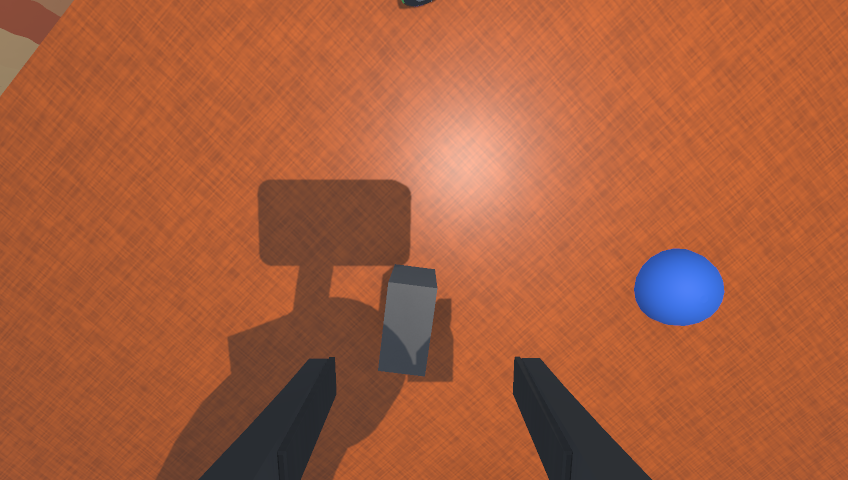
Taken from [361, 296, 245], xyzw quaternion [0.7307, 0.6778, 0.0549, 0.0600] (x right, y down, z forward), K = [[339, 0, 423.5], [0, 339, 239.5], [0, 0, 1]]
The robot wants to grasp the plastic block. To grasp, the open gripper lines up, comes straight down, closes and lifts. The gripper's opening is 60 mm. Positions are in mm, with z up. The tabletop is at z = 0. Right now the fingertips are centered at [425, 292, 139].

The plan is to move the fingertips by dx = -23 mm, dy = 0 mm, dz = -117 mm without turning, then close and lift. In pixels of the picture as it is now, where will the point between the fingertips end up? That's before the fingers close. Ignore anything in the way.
[421, 247]

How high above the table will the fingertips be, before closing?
22 mm

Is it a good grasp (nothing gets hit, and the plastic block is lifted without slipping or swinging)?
No

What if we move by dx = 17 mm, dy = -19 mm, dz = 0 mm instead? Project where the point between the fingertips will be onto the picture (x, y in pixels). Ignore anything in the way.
[374, 424]

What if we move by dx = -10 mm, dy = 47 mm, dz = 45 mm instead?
[653, 438]

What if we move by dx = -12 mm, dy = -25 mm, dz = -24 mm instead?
[360, 320]

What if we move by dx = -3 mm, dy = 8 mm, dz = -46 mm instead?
[440, 314]
